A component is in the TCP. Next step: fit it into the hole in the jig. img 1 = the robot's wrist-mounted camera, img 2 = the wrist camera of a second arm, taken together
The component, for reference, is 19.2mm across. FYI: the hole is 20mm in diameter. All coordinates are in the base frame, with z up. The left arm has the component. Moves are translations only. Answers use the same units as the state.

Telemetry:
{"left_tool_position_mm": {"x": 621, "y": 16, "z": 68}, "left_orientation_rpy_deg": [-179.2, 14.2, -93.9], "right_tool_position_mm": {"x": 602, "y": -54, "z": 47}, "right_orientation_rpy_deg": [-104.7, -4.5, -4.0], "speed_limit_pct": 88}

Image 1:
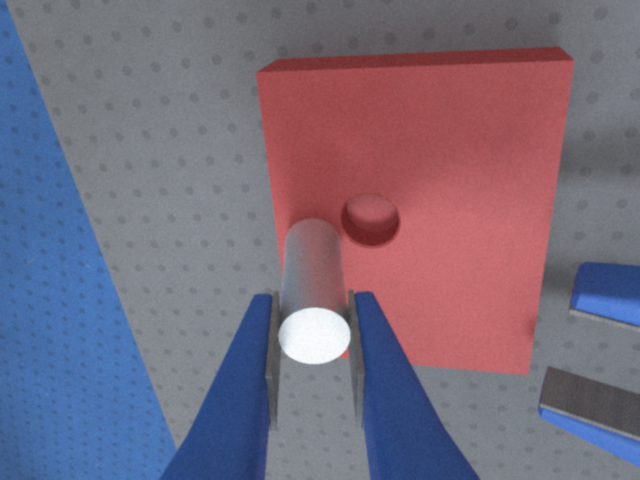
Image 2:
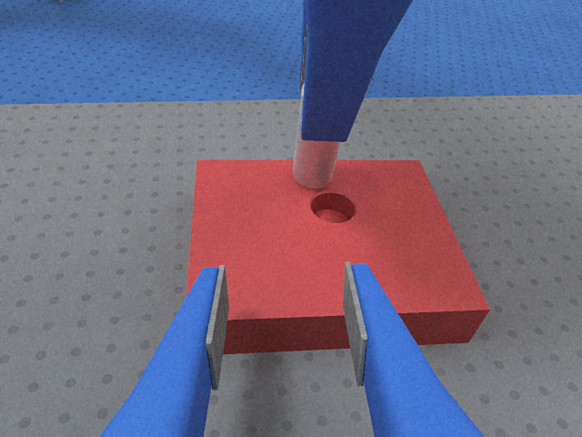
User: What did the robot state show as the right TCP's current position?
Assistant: {"x": 602, "y": -54, "z": 47}

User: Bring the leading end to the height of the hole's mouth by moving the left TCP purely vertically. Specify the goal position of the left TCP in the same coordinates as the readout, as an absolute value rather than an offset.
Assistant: {"x": 621, "y": 16, "z": 64}

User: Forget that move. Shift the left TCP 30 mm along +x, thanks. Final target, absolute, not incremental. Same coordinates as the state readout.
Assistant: {"x": 651, "y": 16, "z": 68}
